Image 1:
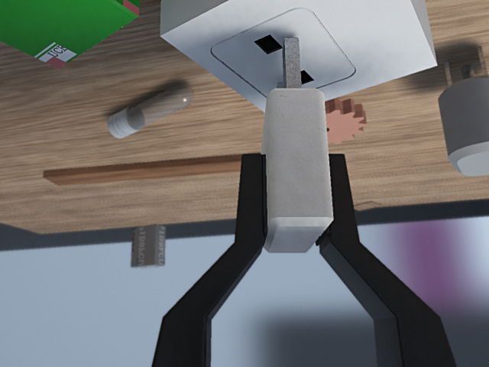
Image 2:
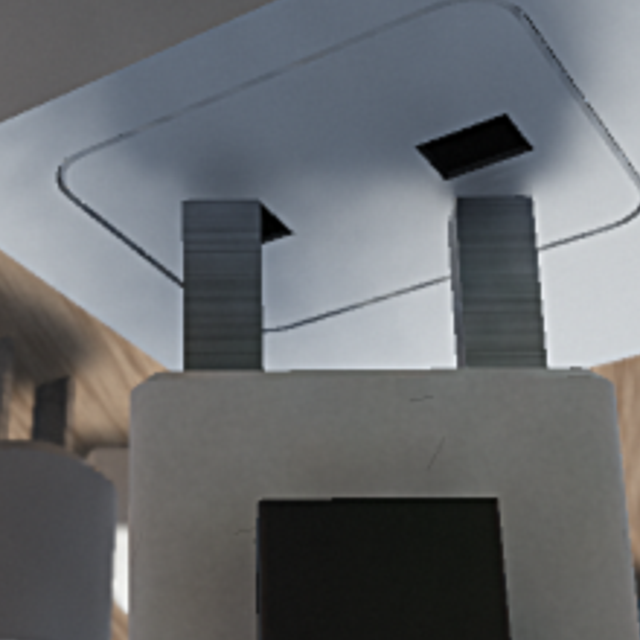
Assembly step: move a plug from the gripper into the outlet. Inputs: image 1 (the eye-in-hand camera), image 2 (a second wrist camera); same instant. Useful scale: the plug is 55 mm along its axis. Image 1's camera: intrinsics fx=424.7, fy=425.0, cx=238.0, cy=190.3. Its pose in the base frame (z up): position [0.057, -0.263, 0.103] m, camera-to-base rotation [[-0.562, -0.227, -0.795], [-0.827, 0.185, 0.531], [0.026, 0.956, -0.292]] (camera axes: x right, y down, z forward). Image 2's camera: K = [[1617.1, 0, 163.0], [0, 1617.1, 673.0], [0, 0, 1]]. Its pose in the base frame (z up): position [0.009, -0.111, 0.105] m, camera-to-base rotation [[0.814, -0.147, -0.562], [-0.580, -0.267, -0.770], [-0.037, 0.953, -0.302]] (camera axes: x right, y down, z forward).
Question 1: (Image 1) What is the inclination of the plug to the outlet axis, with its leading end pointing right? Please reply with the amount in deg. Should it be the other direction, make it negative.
1
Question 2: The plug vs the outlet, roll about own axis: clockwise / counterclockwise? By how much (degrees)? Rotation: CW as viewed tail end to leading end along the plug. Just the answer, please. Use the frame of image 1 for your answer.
clockwise, 34 deg
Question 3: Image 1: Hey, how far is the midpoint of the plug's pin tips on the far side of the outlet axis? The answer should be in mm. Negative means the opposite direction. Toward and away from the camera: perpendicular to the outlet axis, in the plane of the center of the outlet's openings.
-0.2
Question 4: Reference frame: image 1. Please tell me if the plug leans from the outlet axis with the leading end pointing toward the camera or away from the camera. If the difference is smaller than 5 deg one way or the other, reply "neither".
neither
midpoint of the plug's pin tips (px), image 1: (286, 66)
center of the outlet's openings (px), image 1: (286, 62)
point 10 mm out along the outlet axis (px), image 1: (288, 90)
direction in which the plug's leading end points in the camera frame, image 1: [0.00, -0.94, 0.33]
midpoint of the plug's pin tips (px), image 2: (354, 208)
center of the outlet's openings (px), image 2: (351, 191)
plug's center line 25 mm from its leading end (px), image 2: (367, 484)
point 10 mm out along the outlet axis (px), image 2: (351, 298)
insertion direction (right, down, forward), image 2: [0.04, -0.95, 0.30]
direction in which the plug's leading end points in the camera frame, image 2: [0.00, -0.94, 0.33]
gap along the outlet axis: 1.7 mm
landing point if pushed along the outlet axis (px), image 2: (354, 190)
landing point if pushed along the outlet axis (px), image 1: (285, 62)
